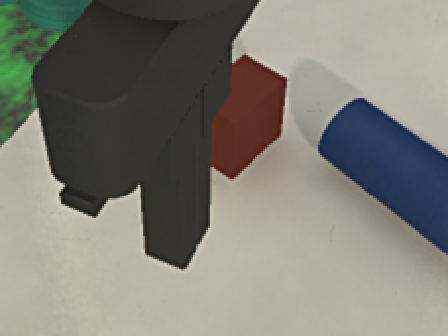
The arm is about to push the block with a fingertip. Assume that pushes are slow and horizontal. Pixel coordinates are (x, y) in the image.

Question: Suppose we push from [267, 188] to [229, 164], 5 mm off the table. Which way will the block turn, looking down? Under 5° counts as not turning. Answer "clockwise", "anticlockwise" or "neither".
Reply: clockwise
